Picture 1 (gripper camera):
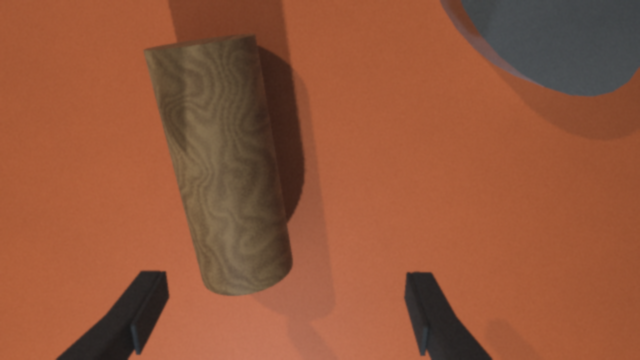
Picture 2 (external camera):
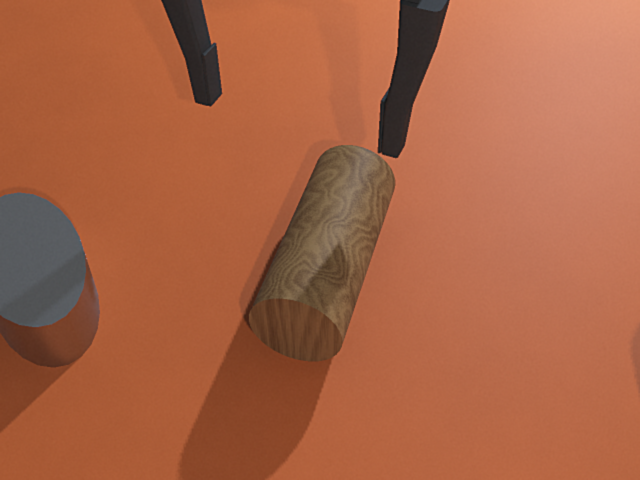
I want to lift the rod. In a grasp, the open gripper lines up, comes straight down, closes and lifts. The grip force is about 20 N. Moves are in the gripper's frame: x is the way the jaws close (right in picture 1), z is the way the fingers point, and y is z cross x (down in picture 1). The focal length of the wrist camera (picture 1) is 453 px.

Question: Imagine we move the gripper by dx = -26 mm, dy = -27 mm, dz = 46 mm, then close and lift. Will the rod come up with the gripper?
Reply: Yes

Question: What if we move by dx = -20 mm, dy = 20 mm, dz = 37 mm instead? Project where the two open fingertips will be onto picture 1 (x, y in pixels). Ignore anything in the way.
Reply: (153, 272) and (340, 273)

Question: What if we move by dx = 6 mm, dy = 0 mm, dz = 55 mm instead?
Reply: (219, 214) and (397, 215)
